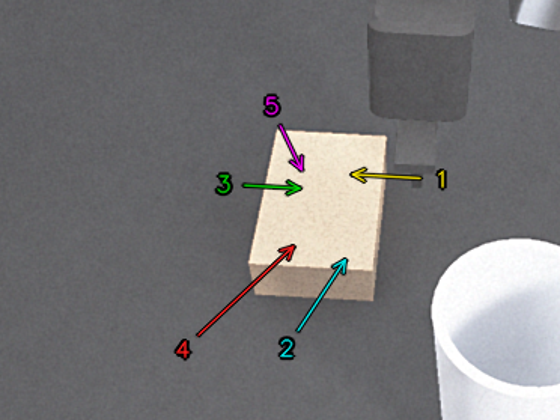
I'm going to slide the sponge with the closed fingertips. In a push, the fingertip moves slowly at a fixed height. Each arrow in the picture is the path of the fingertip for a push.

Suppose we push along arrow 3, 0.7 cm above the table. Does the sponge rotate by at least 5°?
Yes.
